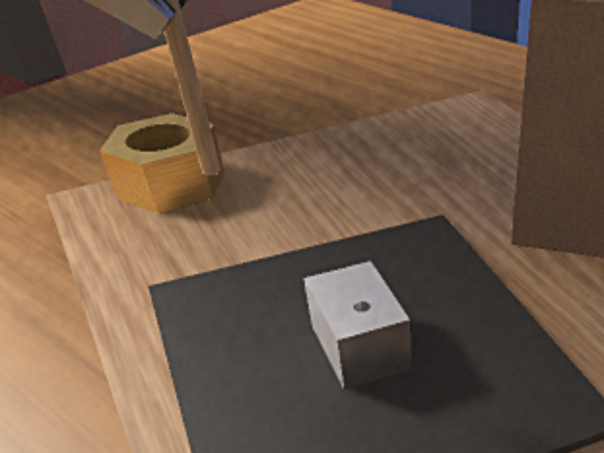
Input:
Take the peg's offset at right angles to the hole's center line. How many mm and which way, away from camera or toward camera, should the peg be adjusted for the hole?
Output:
10 mm toward the camera.
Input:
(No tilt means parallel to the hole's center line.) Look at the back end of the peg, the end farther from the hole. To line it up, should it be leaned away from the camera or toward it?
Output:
Away
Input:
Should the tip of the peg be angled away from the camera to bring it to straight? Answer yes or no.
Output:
no
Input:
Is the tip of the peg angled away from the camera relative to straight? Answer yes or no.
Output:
yes
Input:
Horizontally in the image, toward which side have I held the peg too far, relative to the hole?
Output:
The left.
